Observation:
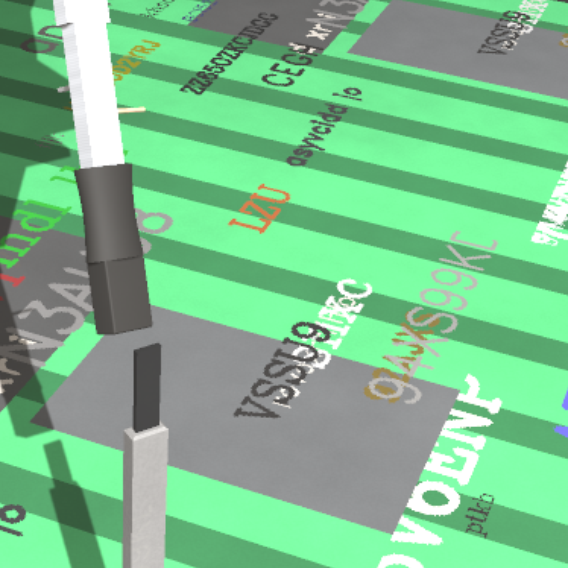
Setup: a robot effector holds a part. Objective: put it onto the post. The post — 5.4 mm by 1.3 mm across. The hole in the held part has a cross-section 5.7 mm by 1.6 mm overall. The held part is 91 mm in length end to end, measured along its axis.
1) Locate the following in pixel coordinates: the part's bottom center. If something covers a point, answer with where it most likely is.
(125, 330)
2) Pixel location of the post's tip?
(147, 347)
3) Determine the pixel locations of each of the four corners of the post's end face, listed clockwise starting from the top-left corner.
(134, 349), (158, 342), (161, 345), (137, 353)
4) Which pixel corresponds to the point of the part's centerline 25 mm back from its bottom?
(107, 203)
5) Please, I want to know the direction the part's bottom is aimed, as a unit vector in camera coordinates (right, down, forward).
[0.13, 0.99, 0.09]
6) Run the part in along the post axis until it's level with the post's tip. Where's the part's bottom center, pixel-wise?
(124, 341)
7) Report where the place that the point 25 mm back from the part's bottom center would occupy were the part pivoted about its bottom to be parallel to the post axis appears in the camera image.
(126, 220)
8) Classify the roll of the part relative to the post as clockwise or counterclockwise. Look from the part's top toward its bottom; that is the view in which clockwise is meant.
counterclockwise
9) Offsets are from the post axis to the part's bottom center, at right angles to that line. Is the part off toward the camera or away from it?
away
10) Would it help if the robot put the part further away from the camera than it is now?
No
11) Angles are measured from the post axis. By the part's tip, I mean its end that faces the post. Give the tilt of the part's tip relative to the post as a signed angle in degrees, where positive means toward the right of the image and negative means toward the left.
+8°
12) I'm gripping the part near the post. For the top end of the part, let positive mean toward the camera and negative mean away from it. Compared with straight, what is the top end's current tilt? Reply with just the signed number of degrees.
-30
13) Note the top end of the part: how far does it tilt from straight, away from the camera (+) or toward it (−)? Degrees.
30°
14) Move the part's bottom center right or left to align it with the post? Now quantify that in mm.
4.5 mm right
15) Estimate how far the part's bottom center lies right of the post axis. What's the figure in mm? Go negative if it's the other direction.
-4.5
